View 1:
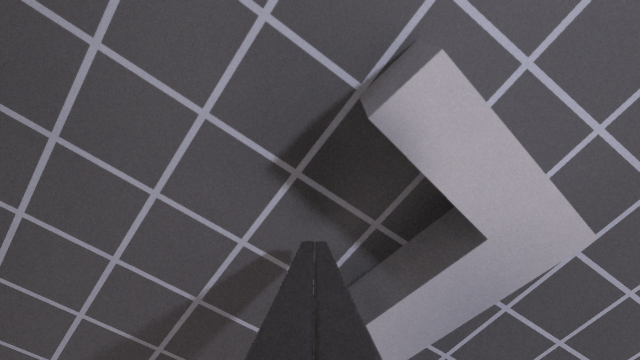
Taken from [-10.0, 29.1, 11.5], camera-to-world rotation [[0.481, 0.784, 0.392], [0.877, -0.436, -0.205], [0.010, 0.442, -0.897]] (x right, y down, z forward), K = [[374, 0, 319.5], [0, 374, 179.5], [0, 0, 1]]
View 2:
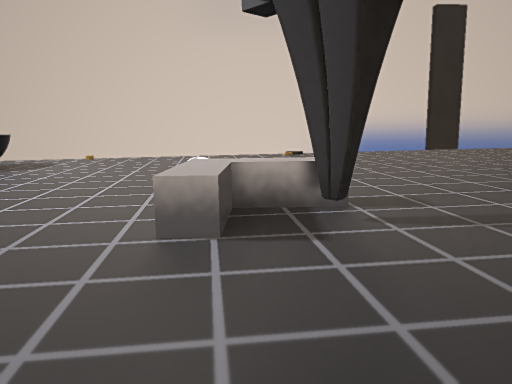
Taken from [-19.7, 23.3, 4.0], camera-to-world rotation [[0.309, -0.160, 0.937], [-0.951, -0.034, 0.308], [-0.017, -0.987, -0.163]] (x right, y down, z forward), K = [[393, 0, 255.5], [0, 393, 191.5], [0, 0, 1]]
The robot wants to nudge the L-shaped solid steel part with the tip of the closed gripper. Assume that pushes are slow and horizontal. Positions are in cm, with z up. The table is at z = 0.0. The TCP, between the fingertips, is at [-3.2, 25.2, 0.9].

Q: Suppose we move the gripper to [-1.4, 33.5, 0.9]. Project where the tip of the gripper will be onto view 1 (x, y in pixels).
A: [568, 184]

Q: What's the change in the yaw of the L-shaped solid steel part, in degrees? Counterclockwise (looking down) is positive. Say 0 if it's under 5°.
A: -17

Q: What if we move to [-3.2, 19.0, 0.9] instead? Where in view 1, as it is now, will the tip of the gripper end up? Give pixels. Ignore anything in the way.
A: [170, 313]
